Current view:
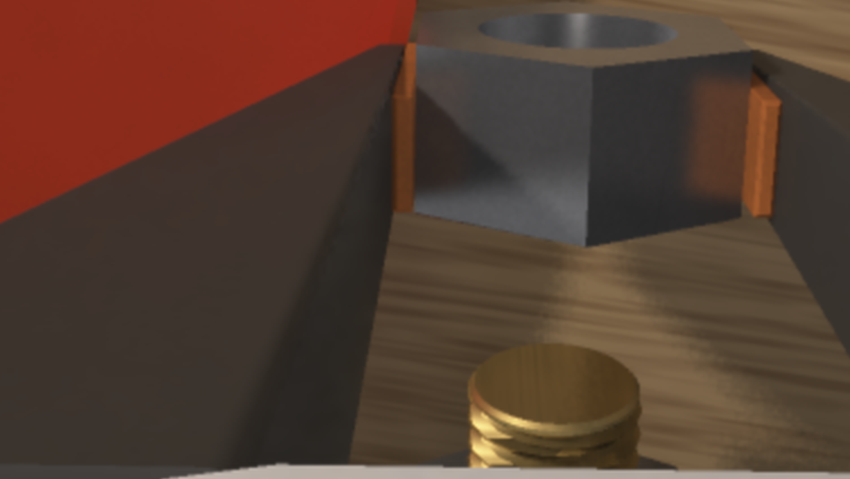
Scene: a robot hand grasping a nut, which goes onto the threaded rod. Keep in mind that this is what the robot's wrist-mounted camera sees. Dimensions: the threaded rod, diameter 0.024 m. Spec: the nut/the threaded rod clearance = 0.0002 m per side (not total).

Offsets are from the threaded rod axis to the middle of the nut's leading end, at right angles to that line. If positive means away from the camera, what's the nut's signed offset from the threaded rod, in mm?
-1.7 mm

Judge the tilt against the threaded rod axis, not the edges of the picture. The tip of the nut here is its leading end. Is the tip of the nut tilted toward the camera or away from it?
toward

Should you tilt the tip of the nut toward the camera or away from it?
away

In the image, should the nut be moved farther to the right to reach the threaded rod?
No

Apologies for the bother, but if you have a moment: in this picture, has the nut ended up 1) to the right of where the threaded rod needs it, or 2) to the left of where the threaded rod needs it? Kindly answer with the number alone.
1
